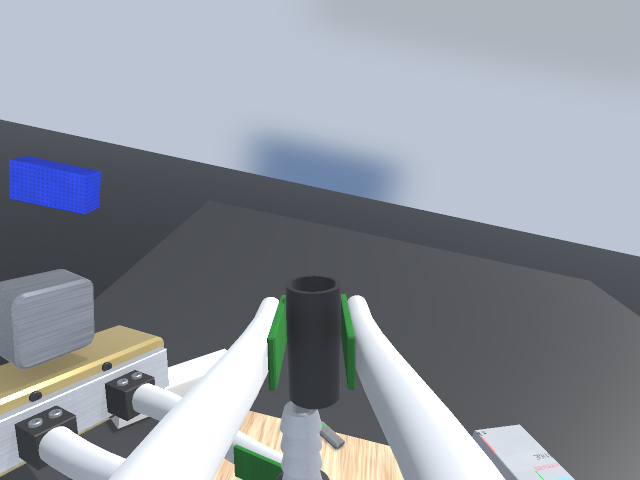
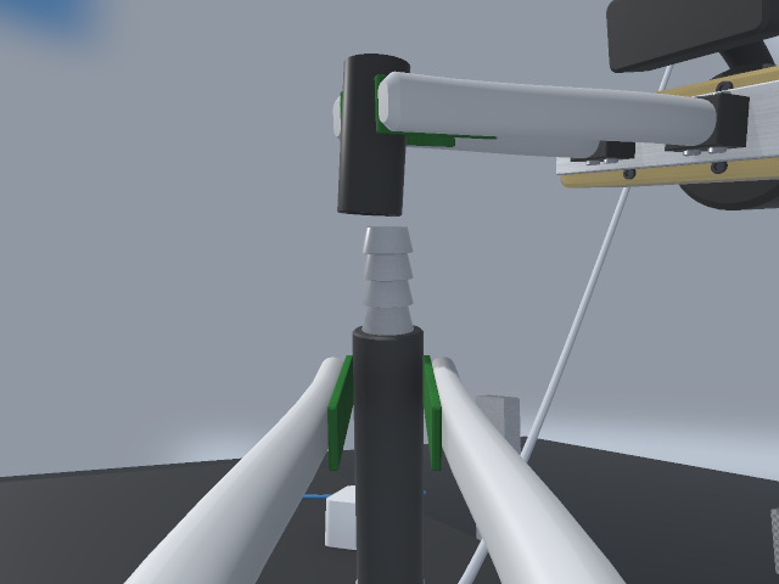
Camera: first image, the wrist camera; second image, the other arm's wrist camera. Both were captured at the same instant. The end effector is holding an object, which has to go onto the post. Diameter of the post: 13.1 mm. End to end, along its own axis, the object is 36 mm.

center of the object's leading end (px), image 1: (314, 393)
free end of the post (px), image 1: (300, 407)
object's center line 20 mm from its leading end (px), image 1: (313, 335)
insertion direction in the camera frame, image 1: [0.01, 0.99, 0.16]
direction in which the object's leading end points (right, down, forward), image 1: [0.01, 0.97, 0.23]
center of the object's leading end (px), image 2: (369, 214)
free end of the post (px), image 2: (386, 227)
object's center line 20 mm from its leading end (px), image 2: (373, 133)
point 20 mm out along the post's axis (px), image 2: (386, 144)
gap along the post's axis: 3.2 mm
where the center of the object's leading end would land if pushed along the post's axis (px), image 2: (369, 227)
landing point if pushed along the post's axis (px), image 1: (314, 403)
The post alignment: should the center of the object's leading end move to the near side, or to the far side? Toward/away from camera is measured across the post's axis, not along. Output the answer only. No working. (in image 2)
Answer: near side
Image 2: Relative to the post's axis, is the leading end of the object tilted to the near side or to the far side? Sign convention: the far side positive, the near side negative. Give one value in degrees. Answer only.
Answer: -2.3
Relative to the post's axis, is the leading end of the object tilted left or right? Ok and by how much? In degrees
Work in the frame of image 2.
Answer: left, 3.7°
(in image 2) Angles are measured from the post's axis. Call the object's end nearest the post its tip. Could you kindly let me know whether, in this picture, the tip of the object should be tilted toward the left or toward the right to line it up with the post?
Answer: The tip should be tilted toward the right.
